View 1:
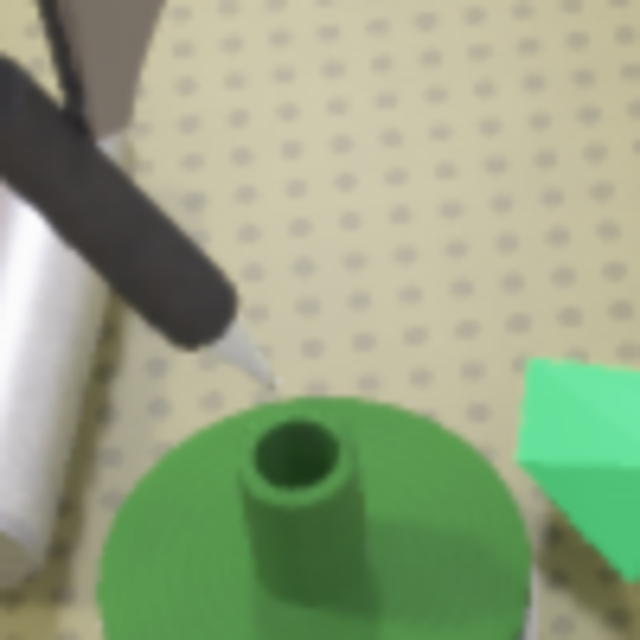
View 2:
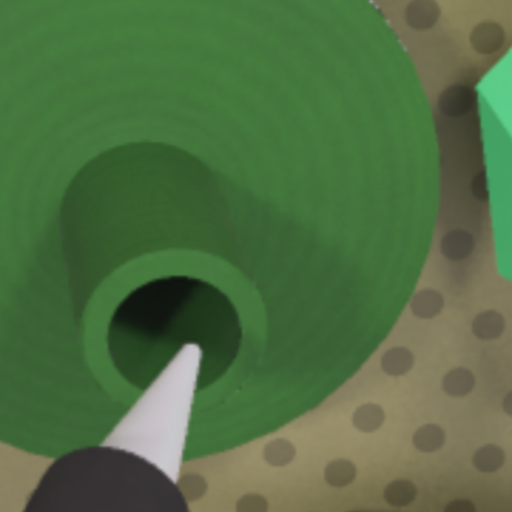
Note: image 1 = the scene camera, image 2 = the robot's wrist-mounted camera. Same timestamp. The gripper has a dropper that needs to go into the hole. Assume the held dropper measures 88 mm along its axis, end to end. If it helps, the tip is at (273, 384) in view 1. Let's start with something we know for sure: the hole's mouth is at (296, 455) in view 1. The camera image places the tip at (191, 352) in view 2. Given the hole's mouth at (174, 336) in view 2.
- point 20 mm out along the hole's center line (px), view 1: (282, 368)
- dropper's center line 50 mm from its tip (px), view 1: (117, 229)
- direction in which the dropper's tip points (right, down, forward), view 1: [0.35, 0.43, 0.83]
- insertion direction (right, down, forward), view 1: [0.05, 0.63, 0.78]
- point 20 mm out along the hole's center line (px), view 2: (206, 455)
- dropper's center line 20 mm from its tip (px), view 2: (130, 480)
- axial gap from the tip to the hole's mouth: 11.2 mm
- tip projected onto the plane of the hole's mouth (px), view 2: (174, 291)
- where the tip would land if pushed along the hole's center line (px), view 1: (280, 432)
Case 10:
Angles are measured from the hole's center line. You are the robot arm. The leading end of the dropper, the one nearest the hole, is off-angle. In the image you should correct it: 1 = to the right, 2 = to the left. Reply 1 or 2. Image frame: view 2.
2
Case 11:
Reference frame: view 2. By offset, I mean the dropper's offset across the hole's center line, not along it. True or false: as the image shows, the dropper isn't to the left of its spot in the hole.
True
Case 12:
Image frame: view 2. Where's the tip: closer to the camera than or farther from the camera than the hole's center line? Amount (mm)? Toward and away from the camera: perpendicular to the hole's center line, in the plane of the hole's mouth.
closer, 4.4 mm
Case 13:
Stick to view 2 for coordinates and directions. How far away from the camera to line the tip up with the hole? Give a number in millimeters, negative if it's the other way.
4.4
